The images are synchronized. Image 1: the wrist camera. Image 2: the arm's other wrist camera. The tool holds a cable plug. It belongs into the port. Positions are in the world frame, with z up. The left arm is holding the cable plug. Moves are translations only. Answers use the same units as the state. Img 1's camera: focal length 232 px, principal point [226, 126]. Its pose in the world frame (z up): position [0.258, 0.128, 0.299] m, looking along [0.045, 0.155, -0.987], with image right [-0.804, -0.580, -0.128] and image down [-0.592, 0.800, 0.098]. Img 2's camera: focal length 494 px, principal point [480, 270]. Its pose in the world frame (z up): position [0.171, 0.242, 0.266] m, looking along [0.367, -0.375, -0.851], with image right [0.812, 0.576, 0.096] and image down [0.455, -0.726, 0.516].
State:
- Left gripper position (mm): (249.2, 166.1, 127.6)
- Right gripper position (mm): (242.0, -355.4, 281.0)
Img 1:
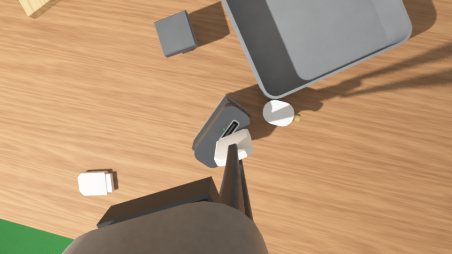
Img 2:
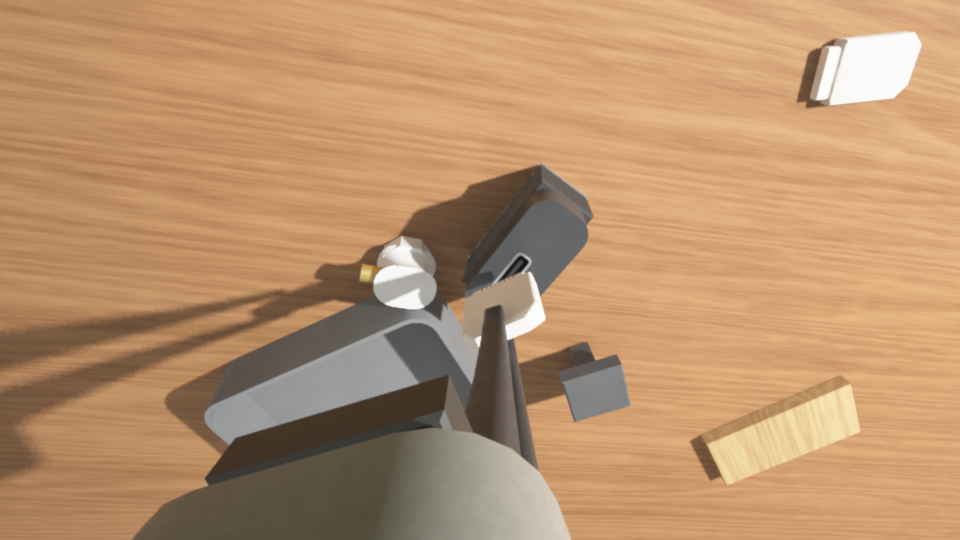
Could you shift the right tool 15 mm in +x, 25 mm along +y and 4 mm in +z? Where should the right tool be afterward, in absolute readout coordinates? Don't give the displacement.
(257.0, -330.4, 285.0)
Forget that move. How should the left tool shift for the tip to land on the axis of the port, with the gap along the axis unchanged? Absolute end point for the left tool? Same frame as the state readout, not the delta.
(251.9, 167.5, 128.2)
